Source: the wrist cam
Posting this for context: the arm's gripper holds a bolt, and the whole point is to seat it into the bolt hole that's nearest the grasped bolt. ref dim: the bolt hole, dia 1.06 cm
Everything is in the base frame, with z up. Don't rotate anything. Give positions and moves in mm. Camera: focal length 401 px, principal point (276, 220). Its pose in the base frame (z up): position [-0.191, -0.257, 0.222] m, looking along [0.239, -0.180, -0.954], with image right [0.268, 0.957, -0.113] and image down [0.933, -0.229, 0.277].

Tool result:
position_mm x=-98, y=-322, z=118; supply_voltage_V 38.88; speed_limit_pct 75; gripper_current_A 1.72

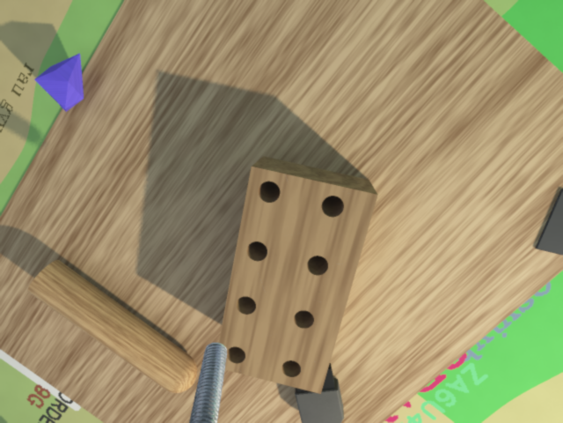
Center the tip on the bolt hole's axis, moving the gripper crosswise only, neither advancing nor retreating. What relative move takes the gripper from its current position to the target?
x=0, y=7, z=0
